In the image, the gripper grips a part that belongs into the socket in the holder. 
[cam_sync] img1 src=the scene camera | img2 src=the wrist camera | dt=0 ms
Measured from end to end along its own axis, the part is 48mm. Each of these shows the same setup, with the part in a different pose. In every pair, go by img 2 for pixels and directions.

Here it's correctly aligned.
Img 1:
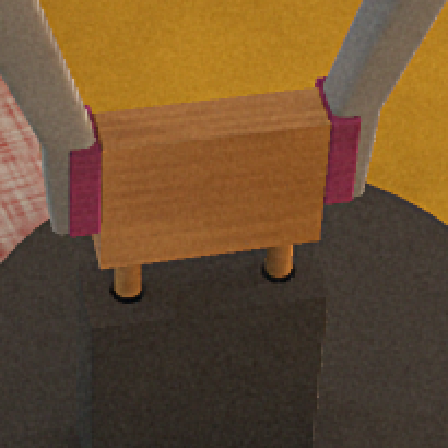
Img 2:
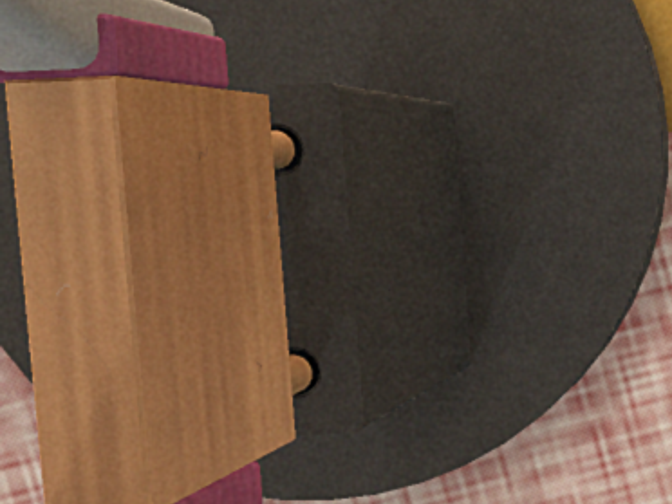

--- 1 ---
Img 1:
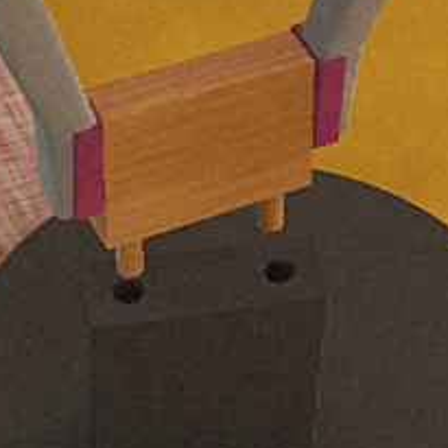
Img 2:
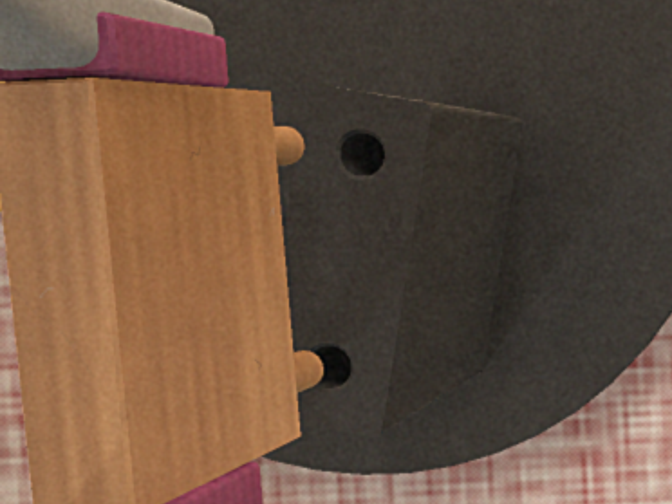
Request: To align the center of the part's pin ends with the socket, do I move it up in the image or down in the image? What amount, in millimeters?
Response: Down, 1.9 mm
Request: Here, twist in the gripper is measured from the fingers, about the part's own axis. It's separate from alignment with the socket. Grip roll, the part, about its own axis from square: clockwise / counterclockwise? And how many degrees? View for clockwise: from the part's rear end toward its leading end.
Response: 0 degrees
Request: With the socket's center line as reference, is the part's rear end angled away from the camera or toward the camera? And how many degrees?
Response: Away, 4 degrees
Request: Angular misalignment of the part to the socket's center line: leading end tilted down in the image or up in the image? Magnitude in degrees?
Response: 0 degrees
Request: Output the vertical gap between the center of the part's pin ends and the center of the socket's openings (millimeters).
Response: 5.3 mm

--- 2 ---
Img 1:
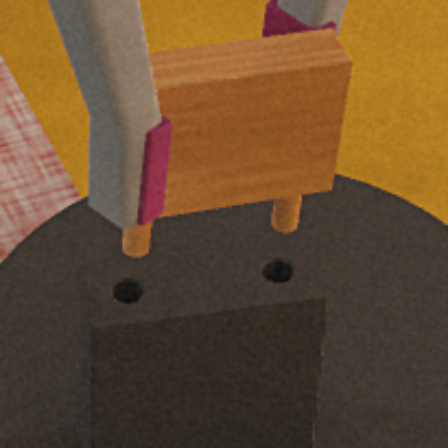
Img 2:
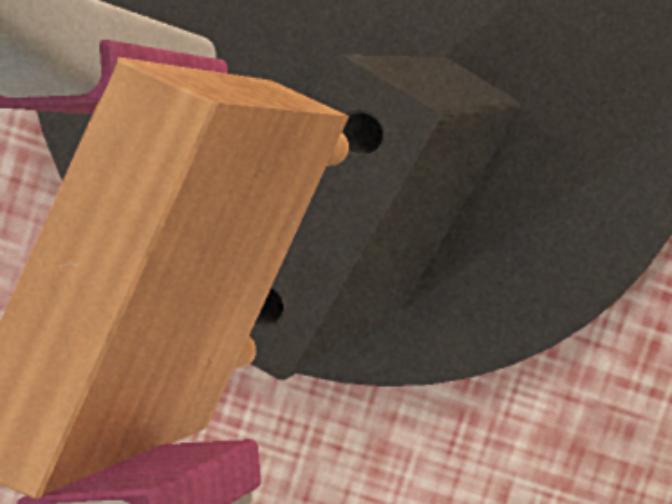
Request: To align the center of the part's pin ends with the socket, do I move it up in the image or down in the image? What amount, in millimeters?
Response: Up, 2.7 mm
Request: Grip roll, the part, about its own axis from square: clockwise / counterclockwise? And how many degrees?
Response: Clockwise, 28 degrees
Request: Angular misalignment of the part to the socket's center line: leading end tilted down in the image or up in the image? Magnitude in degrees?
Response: Down, 5 degrees
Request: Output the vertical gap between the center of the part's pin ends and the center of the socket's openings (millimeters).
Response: 17.0 mm
